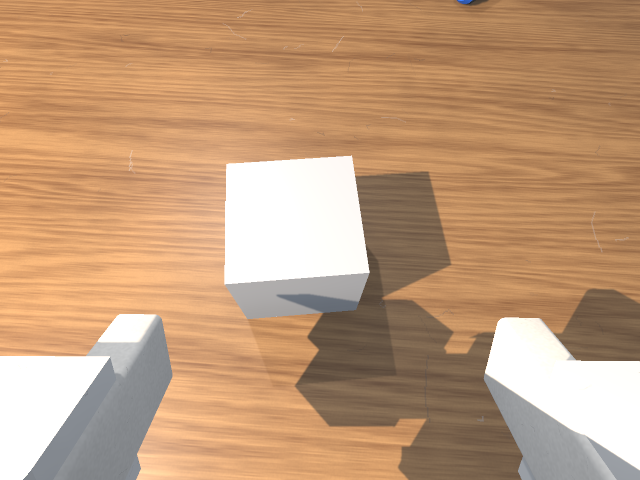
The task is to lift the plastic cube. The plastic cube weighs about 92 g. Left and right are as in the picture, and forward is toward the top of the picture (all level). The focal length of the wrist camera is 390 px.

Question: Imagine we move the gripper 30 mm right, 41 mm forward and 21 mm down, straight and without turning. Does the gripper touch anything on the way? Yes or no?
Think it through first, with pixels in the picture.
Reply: Path of the gripper's tip: [329, 349] to [410, 239]
Height above the table: 63 mm to 42 mm
After 34 mm, a finger hits the plastic cube at [224, 283].
Answer: Yes
